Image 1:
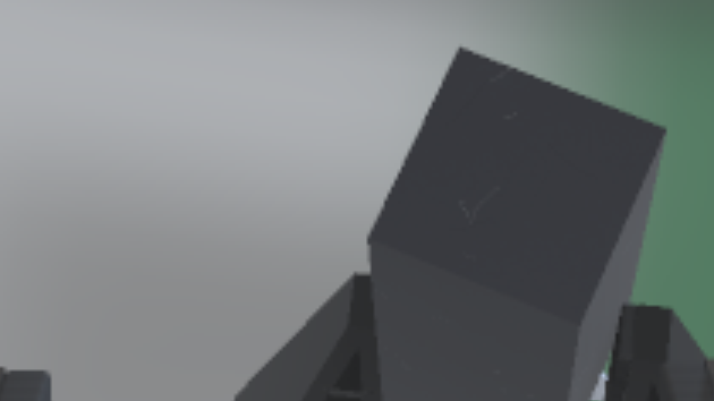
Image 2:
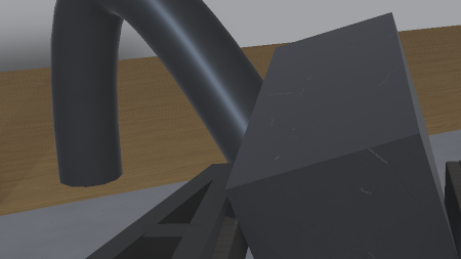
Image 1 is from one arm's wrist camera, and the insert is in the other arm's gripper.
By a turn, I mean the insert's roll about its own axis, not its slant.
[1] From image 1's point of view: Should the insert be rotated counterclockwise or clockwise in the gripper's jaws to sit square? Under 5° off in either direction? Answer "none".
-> counterclockwise
